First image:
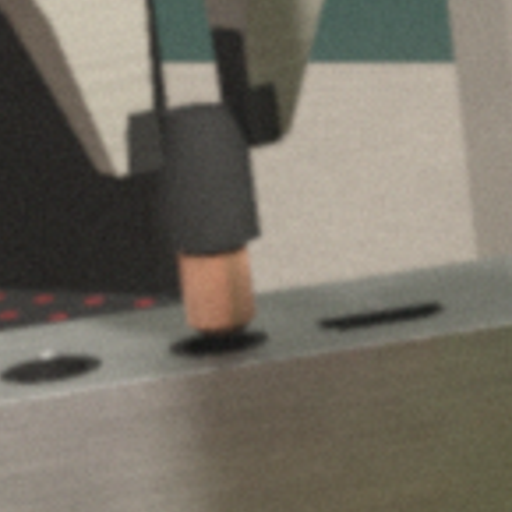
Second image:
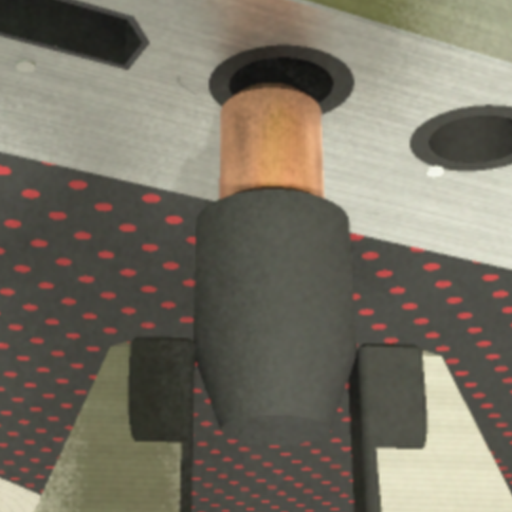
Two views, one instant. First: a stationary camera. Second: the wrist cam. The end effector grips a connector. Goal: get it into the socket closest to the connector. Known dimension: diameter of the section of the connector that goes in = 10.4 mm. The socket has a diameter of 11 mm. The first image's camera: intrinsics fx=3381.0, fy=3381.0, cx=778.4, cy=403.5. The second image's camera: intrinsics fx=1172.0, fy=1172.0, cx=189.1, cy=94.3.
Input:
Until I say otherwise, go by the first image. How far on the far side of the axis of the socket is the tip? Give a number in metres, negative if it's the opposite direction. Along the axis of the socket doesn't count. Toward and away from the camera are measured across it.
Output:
0.001
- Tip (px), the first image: (223, 328)
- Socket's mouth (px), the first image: (218, 343)
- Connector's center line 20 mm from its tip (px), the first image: (206, 201)
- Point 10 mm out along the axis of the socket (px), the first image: (210, 280)
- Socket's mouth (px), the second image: (281, 85)
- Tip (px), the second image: (270, 101)
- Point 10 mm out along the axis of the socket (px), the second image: (282, 169)
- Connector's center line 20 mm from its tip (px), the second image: (273, 281)
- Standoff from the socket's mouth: 0.002 m
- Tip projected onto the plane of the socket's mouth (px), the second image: (270, 84)
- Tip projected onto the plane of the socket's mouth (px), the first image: (225, 341)
